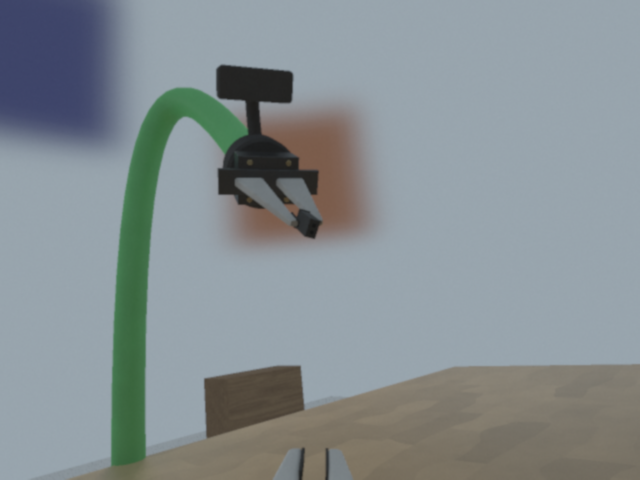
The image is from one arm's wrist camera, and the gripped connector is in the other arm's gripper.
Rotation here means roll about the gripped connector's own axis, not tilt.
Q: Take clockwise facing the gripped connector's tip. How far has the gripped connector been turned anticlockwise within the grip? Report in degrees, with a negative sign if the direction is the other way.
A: -16
